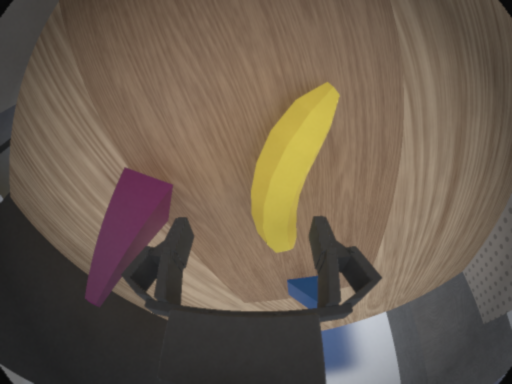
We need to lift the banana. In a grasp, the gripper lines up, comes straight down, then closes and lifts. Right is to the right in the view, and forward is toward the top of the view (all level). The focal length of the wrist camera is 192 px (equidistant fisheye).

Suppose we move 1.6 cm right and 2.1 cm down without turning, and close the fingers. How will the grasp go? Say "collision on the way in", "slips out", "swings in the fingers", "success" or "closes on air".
success
